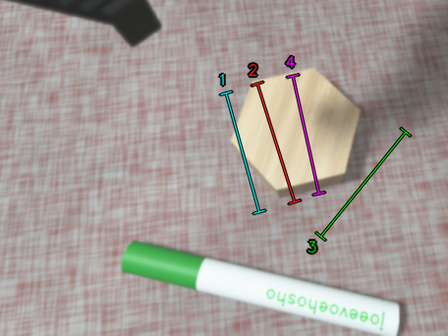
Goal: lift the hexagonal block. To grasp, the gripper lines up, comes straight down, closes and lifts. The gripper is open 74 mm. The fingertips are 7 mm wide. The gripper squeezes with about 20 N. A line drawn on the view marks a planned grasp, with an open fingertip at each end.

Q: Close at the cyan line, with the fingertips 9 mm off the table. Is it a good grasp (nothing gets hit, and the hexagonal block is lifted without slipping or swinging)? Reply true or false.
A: false
